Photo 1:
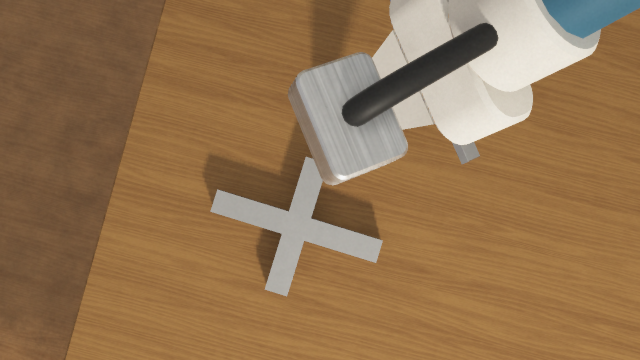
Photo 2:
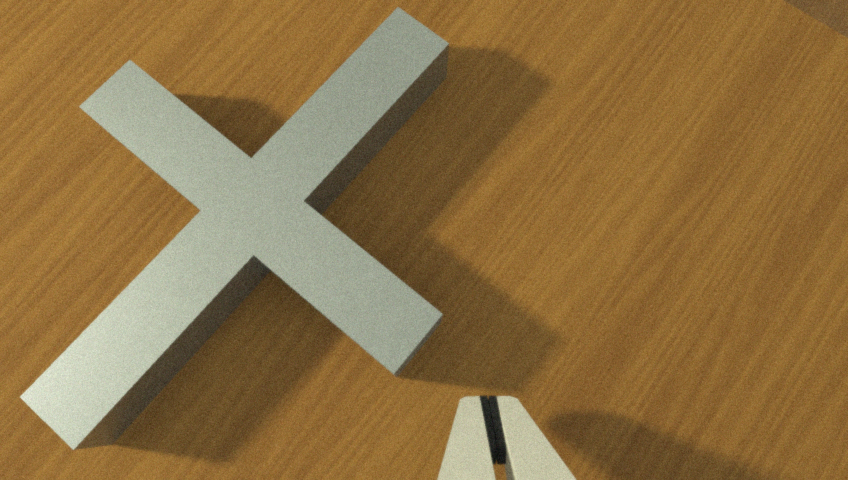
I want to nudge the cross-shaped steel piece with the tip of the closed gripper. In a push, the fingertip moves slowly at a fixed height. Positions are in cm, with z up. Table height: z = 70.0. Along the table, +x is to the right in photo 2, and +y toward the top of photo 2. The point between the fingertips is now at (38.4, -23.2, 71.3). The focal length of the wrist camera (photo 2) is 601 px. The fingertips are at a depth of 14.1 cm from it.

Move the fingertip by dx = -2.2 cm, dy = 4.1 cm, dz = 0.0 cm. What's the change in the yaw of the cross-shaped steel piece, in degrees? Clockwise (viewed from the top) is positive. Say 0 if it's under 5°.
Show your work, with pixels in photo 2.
The push goes from (487, 402) to (397, 234).
In photo 2, it goes mostly up.
The center of mass is at (261, 216). Projected to the push's height, it's at (257, 211).
The push's line passes right of the center of mass.
Pushing up, right of the center of mass, turns it counterclockwise.
Answer: -15
